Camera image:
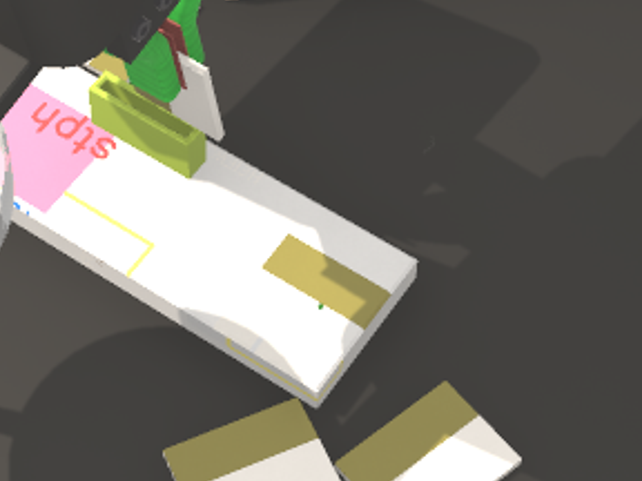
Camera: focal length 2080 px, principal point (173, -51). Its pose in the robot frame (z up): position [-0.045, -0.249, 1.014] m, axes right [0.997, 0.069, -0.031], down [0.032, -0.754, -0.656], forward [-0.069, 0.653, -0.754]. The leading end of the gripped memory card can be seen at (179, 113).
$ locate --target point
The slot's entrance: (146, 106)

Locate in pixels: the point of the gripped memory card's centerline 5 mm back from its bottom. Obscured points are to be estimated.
(176, 103)
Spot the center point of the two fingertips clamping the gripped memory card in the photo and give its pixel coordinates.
(167, 71)
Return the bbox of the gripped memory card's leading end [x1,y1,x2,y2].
[135, 85, 224, 142]
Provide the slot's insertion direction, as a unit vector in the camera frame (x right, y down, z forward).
[0.03, 0.66, 0.75]
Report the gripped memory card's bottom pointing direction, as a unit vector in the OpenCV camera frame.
[0.13, 0.53, 0.84]
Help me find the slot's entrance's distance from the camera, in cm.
48.3 cm
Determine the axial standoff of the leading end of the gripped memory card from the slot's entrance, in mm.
2
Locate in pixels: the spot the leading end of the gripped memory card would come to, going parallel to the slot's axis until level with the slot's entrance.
(179, 119)
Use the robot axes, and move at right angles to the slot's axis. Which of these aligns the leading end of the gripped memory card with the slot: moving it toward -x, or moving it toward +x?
-x
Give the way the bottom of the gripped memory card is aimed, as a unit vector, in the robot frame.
[0.09, 0.16, -0.98]
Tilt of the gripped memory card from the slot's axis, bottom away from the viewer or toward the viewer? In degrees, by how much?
9° away
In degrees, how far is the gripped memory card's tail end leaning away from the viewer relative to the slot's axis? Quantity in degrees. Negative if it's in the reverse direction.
-9
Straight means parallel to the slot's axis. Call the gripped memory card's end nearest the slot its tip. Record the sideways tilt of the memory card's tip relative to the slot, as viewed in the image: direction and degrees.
Right, 6°
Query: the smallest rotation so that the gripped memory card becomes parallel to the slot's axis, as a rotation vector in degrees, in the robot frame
[-9, 5, 0]
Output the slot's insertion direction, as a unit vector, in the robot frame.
[0.00, 0.00, -1.00]
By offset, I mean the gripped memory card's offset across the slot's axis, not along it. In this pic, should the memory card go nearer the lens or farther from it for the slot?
Farther
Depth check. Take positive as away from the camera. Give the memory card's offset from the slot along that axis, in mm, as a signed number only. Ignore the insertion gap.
-4
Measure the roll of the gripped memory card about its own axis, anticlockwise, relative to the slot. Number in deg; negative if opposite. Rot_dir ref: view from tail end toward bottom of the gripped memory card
-1
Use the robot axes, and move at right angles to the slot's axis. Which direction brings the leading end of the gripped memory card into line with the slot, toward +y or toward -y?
+y
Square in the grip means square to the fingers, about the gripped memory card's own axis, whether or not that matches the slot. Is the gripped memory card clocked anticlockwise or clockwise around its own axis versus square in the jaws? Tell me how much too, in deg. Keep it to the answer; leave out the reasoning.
1° clockwise
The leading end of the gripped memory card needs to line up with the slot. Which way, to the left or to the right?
left
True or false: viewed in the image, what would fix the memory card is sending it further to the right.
False
